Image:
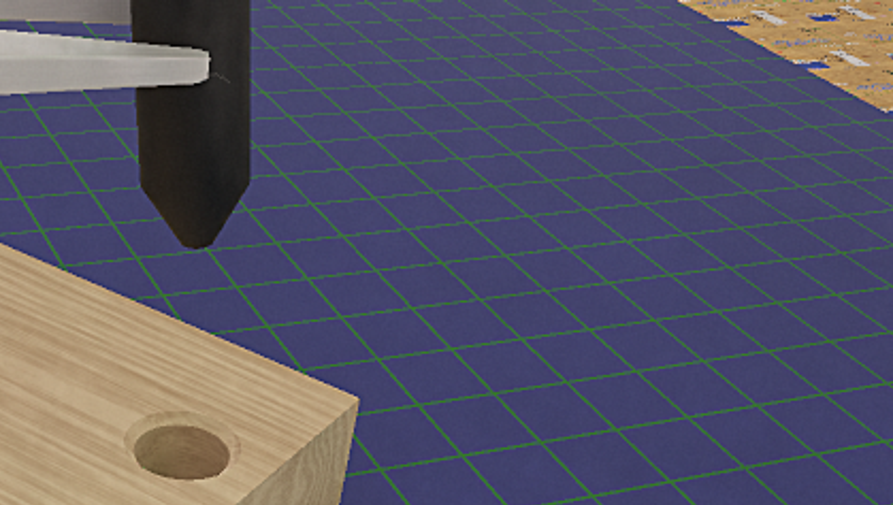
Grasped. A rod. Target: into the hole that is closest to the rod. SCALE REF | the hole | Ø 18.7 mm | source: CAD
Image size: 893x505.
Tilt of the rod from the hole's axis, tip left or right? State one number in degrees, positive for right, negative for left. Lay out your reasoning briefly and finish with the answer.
Tip at (197, 240)
30 mm back along its center line: (191, 68)
If it were straight, that would be at (213, 69)
The difference has a component of 21.7 px left
At about 6.32 px/mm, that's 21.7 / 6.32 = 3.4 mm
Its upper end leans asin(3.4 / 30) = 7° that way, so its tip points right
Answer: +7
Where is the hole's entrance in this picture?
(182, 444)
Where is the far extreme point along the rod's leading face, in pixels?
(197, 233)
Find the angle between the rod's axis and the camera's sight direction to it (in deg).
63°
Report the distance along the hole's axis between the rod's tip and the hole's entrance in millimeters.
43.0 mm
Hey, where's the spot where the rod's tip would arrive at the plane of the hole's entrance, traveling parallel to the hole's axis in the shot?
(177, 443)
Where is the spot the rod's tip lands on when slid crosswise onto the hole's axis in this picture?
(203, 241)
